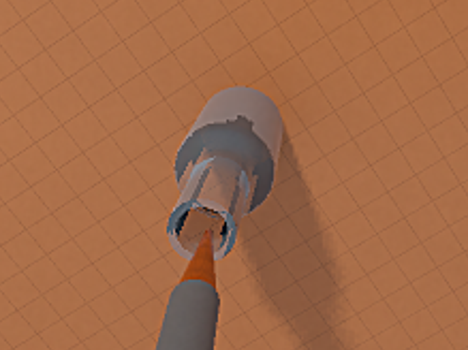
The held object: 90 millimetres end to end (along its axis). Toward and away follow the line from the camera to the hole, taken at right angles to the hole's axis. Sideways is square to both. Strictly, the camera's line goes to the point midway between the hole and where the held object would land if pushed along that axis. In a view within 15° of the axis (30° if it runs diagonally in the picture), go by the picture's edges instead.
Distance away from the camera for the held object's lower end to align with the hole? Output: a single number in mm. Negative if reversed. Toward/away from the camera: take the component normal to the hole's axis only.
3.8
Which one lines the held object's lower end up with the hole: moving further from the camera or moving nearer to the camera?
Further
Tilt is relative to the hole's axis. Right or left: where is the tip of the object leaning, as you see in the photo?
left
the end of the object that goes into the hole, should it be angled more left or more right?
right
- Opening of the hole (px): [201, 231]
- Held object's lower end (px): [208, 232]
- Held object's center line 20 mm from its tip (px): [200, 272]
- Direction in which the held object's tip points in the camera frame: [-0.07, -0.32, 0.94]
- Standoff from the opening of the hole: 8.3 mm
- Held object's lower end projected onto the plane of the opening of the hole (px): [213, 218]
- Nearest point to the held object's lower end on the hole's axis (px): [196, 245]
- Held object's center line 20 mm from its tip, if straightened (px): [194, 271]
